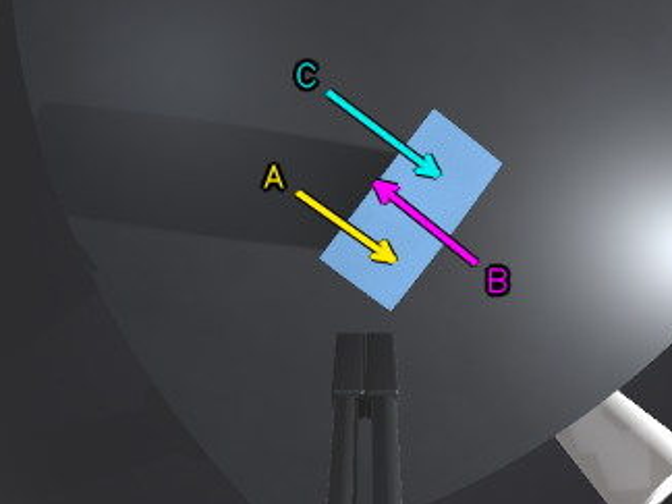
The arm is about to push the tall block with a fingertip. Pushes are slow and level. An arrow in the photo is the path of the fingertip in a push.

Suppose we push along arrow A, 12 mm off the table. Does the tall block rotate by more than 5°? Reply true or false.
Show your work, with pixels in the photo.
The push goes from (299, 193) to (392, 259).
In the photo, it goes mostly right.
The center of mass is at (397, 206). Projected to the push's height, it's at (390, 204).
The push's line passes below the center of mass.
Pushing right, below the center of mass, turns it counterclockwise.
Answer: true
